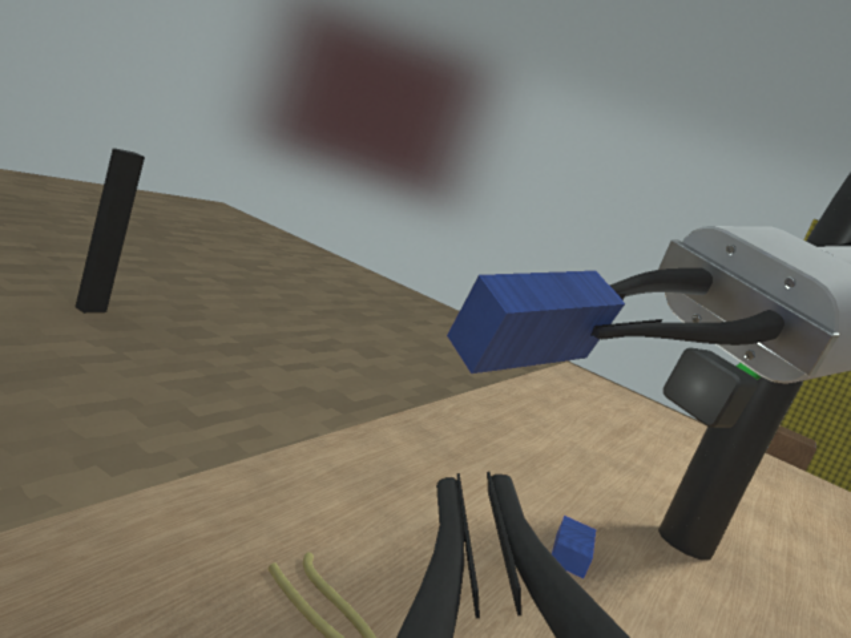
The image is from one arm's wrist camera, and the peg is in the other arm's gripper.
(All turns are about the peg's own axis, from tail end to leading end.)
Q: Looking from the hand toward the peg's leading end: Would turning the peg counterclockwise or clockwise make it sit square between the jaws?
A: Clockwise
